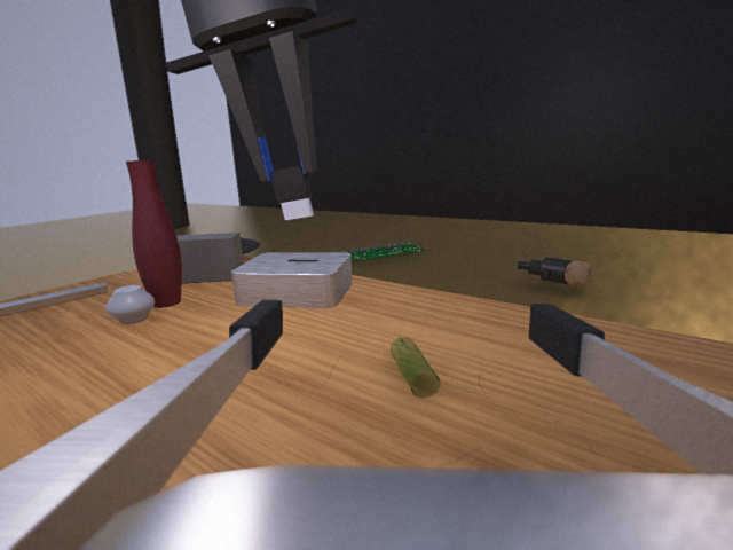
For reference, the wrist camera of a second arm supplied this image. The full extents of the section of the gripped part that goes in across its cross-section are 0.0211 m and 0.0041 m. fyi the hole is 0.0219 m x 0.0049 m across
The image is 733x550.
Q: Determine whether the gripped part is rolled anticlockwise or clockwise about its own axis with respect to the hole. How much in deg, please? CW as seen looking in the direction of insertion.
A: clockwise, 10°
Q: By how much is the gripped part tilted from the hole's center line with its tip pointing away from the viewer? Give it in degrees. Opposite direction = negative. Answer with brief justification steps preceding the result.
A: If it were straight, the gripped part would be seen about 82° from end-on
It's seen about 85° from end-on
Its top leans 85 - 82 = 3° away from the viewer, so its tip points toward the viewer
So: -3
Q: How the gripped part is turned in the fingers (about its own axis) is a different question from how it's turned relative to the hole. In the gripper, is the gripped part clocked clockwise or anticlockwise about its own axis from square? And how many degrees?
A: clockwise, 9°
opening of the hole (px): [302, 260]
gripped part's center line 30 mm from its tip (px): [288, 172]
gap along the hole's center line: 30.8 mm
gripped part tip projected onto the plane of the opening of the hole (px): [303, 262]
